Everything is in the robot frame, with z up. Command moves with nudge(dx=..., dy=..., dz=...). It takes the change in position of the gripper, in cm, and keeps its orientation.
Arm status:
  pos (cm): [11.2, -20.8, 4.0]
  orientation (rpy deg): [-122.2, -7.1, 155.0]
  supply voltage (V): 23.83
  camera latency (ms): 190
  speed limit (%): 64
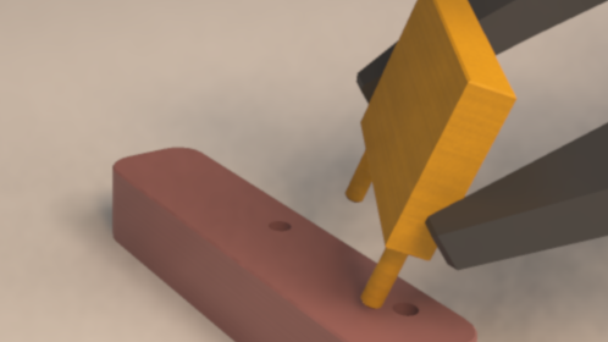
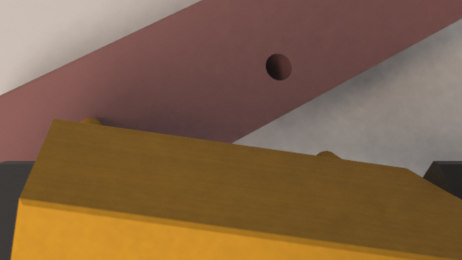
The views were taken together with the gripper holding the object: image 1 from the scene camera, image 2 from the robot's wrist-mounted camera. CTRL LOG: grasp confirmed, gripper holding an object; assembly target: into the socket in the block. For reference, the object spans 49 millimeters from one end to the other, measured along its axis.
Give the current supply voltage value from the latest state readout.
23.83 V
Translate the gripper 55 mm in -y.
nudge(dx=0.0, dy=-5.5, dz=0.0)
